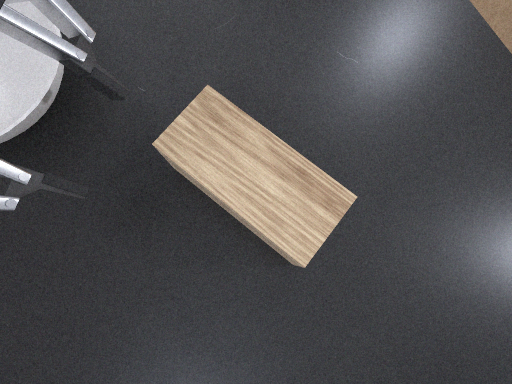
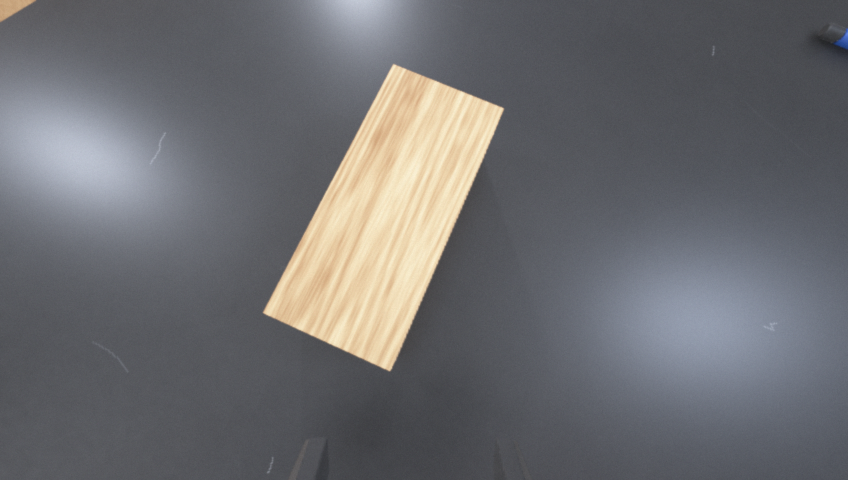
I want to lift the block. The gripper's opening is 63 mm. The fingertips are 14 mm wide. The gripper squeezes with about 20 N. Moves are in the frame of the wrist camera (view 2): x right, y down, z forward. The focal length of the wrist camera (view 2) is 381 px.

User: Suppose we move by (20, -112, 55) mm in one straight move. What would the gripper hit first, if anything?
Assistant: The block

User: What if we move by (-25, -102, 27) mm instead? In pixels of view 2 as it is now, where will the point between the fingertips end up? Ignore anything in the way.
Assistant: (358, 196)
